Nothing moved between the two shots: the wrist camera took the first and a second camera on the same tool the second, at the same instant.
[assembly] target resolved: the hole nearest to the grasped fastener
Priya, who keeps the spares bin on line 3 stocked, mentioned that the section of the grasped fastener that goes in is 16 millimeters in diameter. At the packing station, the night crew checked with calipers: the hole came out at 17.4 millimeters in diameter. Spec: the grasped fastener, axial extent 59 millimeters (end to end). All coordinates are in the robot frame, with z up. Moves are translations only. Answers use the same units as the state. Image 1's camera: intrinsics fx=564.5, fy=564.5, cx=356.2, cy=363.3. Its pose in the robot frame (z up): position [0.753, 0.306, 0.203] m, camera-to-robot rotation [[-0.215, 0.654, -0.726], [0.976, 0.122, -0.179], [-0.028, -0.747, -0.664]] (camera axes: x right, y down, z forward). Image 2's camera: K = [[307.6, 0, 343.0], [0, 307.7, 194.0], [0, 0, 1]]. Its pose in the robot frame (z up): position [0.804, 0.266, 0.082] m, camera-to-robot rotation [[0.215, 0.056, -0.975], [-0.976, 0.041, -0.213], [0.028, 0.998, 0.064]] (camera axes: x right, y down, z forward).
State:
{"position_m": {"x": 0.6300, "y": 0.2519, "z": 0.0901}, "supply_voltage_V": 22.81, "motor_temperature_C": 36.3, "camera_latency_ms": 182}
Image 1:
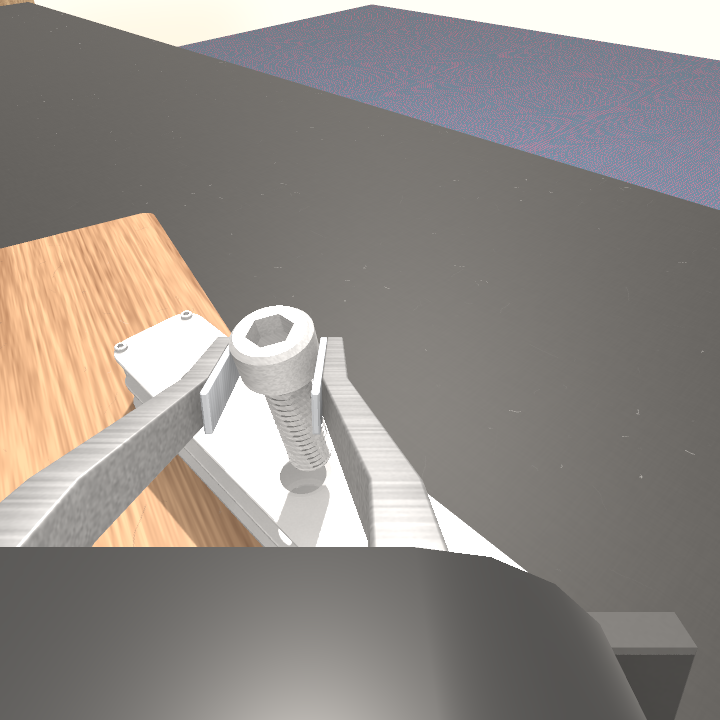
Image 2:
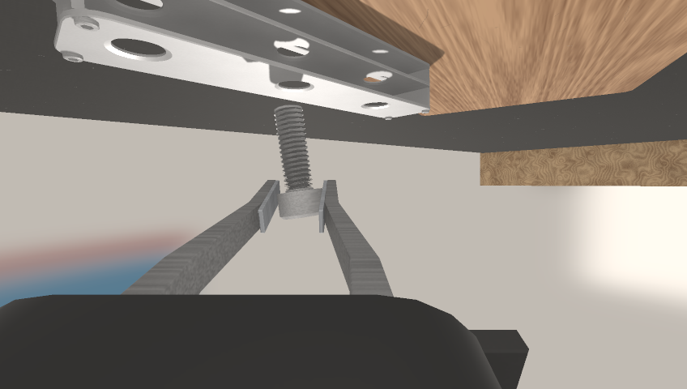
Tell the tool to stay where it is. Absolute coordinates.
{"x": 0.6300, "y": 0.2519, "z": 0.0901}
